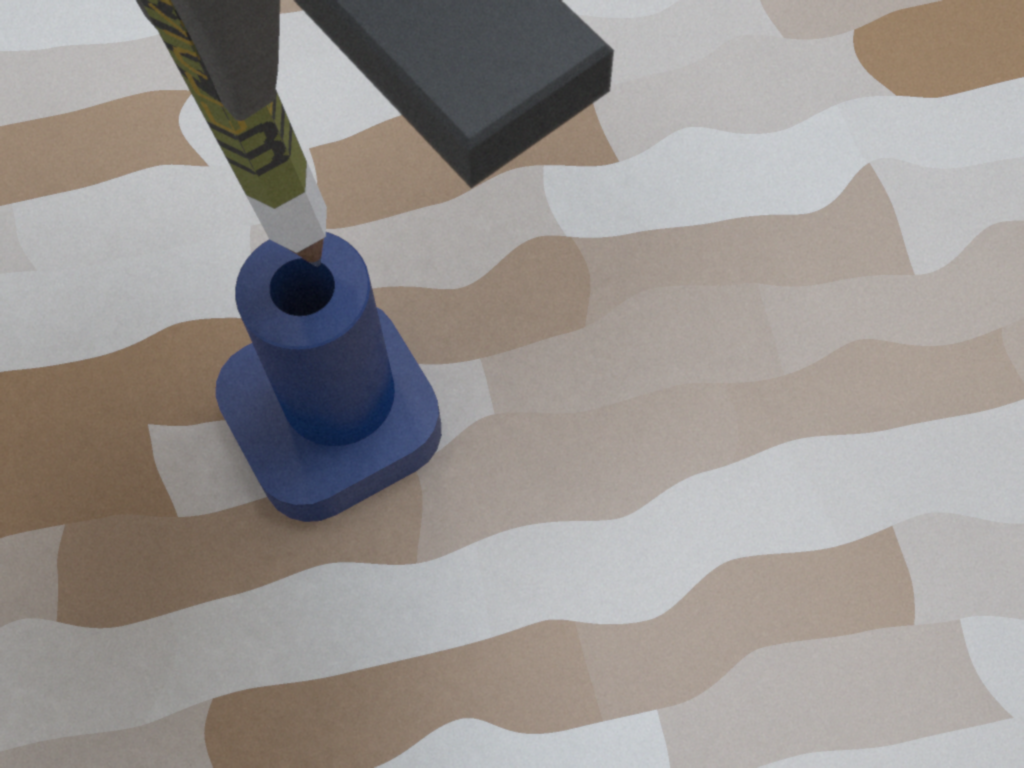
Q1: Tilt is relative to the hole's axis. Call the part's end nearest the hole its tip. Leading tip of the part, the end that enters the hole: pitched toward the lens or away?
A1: Away
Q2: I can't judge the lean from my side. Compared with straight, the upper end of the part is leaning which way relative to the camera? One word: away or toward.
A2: toward
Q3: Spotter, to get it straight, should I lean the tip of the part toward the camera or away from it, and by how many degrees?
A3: Toward the camera, 2°
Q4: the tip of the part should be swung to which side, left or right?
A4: left
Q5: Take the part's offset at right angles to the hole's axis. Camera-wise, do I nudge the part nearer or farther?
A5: nearer
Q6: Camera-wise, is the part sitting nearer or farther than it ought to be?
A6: farther
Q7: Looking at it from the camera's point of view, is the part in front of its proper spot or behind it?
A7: behind
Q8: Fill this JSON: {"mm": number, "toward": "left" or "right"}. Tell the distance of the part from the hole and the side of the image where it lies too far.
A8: {"mm": 4, "toward": "right"}
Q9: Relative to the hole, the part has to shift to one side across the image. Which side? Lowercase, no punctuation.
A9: left
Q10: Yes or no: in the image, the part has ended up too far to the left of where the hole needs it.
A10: No
